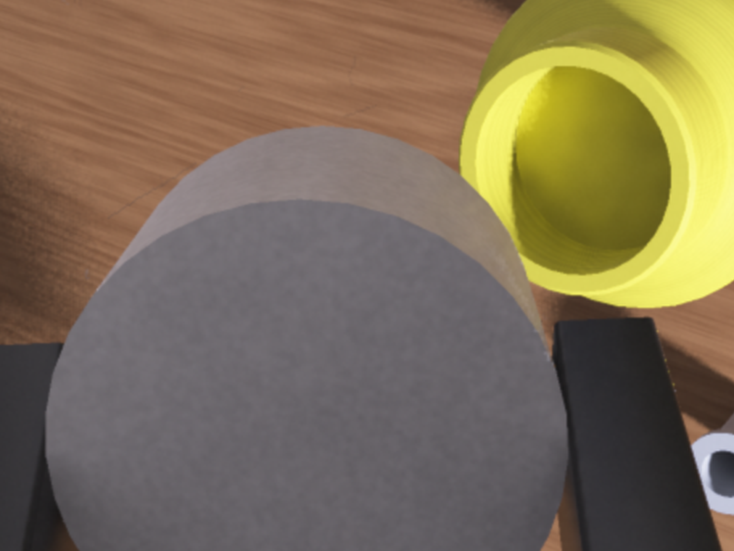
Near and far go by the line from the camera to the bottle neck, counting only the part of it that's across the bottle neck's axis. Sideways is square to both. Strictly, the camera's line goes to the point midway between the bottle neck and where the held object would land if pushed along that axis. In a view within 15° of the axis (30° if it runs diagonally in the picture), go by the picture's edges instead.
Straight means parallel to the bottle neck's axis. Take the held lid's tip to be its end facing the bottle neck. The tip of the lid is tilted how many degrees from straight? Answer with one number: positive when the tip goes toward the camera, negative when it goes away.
-27°
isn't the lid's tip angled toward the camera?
no
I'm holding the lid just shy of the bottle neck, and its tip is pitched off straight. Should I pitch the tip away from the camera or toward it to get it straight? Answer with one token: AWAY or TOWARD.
TOWARD
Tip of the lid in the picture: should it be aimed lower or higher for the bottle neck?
lower
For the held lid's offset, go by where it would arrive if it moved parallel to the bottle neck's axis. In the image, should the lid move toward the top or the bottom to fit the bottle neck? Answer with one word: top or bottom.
top
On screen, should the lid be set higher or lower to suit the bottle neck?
higher
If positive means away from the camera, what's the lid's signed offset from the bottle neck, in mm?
+1.3 mm
